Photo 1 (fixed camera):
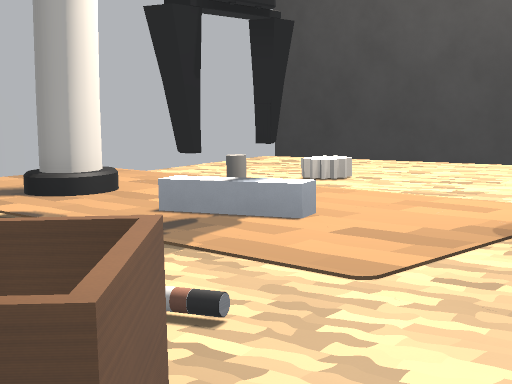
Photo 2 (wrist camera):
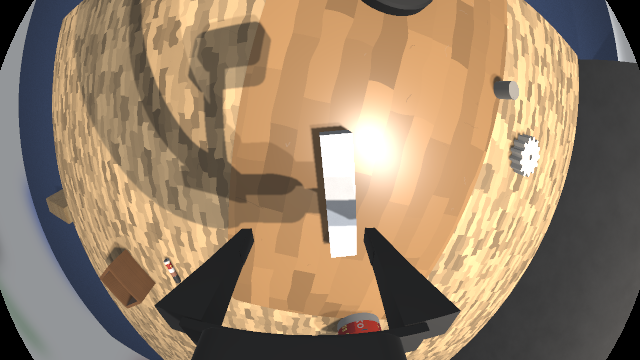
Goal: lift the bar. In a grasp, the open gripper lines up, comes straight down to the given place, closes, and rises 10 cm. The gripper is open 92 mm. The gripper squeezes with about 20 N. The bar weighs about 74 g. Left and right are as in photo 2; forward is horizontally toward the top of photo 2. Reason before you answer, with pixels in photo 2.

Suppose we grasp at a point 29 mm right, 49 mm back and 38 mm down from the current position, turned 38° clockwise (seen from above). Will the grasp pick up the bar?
Open fingertips: [301, 231] and [367, 269]
Their height above the table: 14 mm
Way in: clear.
The fingers overlap it by 11 mm from their tips.
They meet a corner or a slope.
That's too steep for friction to hold.
Answer: No
